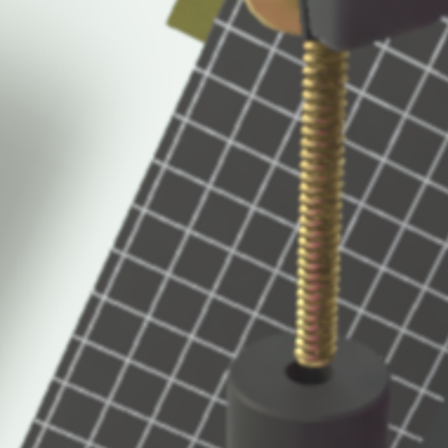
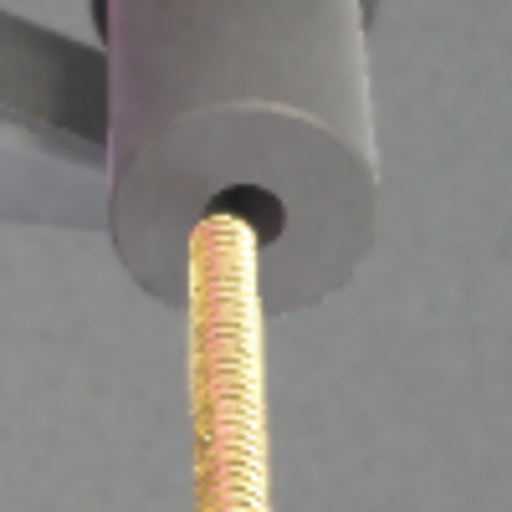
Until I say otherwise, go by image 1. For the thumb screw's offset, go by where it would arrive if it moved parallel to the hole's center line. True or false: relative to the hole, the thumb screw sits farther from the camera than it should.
False
